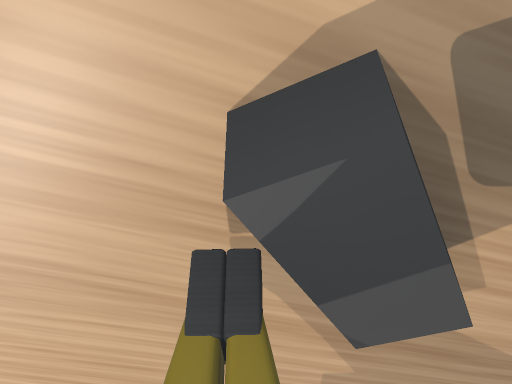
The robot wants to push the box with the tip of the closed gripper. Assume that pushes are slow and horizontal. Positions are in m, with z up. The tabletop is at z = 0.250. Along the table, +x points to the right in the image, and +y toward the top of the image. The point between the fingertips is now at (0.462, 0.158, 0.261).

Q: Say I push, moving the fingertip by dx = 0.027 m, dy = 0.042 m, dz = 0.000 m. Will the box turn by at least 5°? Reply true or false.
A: true

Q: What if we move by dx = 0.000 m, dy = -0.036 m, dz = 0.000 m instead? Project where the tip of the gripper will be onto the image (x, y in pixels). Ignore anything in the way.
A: (233, 323)

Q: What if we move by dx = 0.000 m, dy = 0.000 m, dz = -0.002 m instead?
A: (228, 260)
